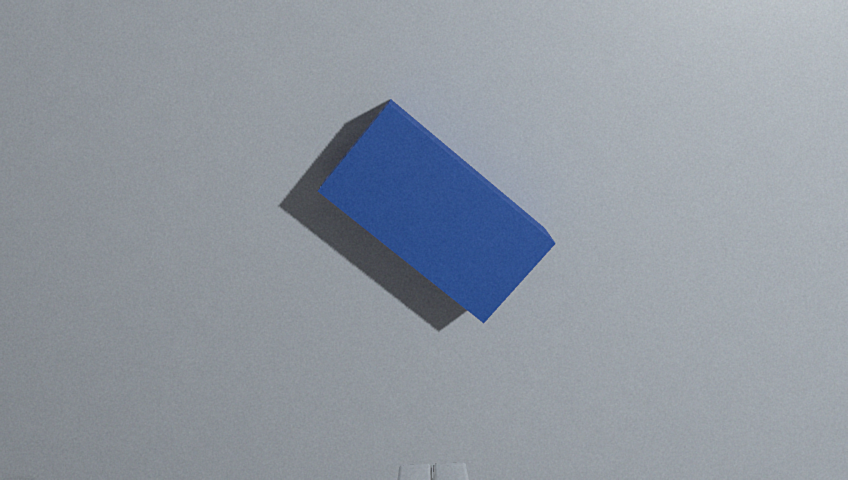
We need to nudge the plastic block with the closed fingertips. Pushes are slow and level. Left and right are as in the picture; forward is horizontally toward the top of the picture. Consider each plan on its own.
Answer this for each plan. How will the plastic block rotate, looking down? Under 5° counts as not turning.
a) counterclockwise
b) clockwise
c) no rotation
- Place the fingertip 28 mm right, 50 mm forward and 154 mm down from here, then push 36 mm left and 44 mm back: a
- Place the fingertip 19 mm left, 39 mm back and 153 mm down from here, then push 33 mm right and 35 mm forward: a
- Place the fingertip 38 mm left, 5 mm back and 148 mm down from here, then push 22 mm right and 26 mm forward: b
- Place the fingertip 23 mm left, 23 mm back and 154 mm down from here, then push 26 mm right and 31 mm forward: c
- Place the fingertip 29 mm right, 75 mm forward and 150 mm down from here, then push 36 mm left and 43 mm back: a
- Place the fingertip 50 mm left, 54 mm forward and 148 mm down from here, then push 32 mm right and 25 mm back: c
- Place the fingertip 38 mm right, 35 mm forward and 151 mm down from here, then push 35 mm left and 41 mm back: b
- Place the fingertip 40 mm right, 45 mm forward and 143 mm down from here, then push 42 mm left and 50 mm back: b
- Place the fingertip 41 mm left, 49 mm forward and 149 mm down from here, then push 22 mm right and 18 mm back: c
